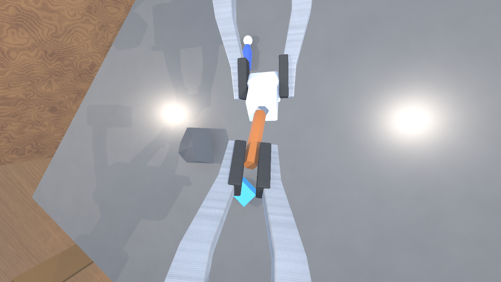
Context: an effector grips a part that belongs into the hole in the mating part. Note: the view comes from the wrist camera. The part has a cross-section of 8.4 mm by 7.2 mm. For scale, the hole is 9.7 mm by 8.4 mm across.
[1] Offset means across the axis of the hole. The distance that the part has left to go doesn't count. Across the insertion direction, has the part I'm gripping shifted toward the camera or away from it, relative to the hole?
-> It has shifted away from the camera.
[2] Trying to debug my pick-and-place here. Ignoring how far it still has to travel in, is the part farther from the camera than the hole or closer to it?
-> Farther
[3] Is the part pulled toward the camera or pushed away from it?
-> pushed
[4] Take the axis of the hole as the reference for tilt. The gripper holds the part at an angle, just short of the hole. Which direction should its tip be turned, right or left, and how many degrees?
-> Left, 3.1 degrees
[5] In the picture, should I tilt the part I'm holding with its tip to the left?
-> Yes
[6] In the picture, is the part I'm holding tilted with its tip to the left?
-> No
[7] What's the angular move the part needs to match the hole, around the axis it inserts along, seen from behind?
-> 12.0 degrees counterclockwise
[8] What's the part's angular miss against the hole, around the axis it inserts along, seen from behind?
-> 12.0 degrees clockwise
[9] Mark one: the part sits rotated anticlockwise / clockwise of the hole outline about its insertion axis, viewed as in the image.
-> clockwise
